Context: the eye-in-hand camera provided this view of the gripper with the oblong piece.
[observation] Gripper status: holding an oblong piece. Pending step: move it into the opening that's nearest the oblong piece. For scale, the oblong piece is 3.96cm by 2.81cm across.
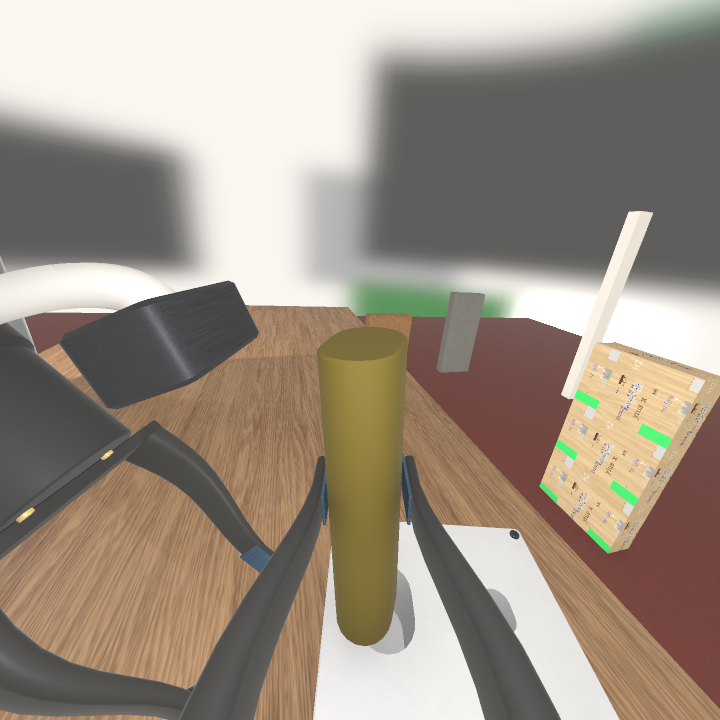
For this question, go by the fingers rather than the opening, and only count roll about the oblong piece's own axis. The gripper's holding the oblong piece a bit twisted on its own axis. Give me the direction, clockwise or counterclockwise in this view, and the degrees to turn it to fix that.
Counterclockwise, 17°
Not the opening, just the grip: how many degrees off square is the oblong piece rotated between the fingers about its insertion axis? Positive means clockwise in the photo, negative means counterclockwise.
17°
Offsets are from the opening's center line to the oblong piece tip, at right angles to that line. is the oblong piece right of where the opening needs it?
no
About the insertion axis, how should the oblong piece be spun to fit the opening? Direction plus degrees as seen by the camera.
CCW 17°
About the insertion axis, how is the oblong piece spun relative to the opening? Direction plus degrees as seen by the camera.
CW 17°
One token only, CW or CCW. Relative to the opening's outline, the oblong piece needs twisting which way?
CCW
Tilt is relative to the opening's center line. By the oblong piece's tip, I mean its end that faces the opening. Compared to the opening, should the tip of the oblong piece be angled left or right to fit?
Left.
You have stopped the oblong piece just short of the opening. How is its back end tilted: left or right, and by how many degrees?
Left, 5°
